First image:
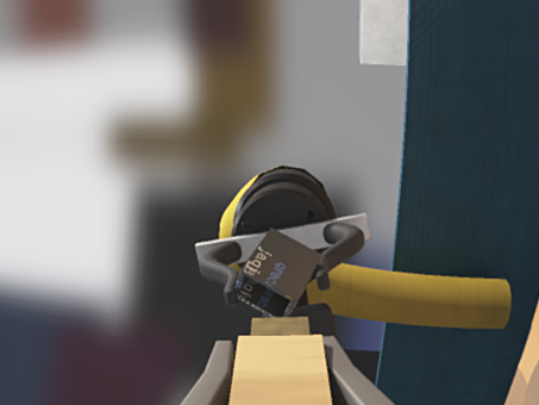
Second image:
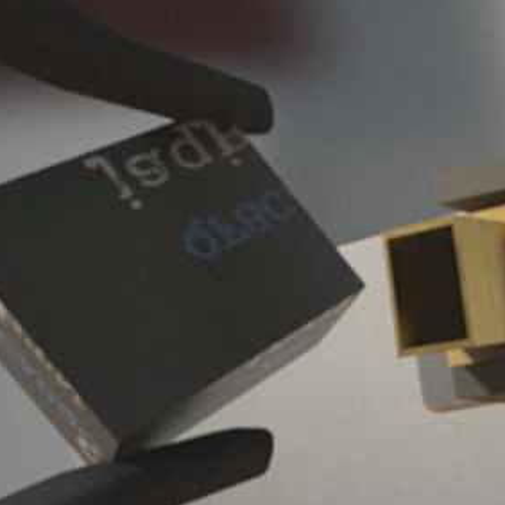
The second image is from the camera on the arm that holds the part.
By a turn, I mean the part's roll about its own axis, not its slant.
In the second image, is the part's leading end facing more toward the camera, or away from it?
away
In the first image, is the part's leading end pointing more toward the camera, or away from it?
toward
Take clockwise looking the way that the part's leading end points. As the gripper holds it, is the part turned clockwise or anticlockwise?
anticlockwise
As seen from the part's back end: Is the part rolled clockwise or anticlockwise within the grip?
anticlockwise
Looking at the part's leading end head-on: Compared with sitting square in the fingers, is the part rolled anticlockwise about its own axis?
no
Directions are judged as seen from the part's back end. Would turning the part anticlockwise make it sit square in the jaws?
no
